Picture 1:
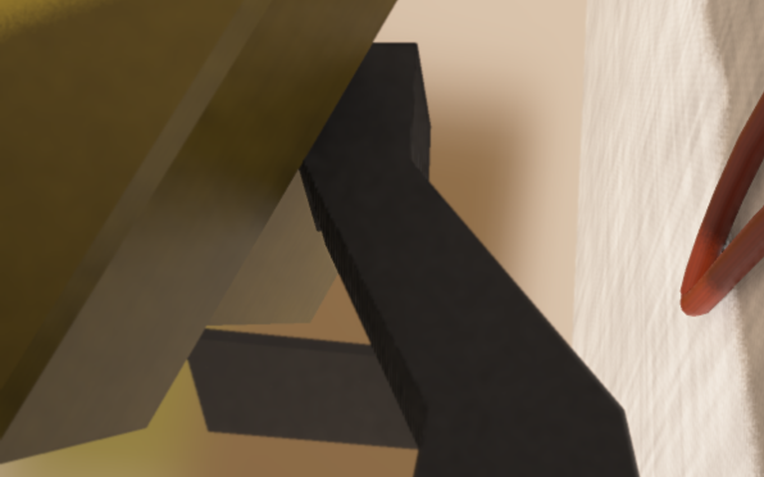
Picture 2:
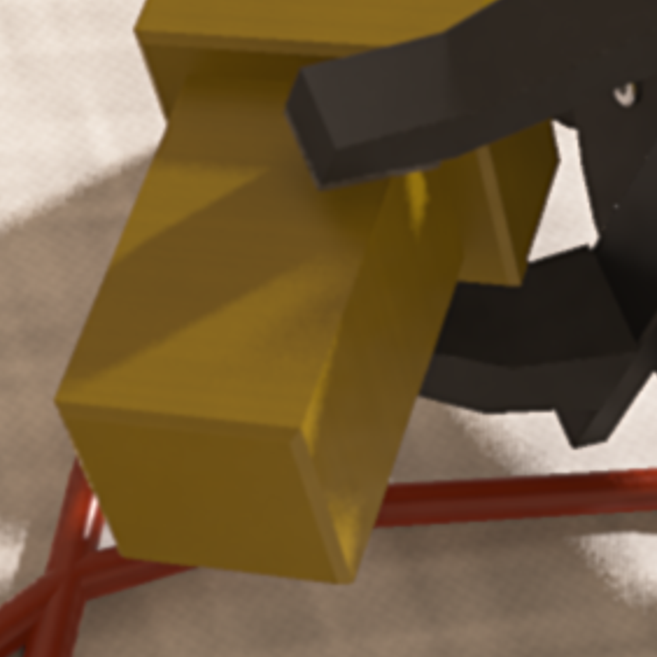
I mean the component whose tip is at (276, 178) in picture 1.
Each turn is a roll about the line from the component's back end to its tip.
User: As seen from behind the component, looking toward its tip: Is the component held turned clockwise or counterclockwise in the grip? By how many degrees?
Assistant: 27.1° clockwise
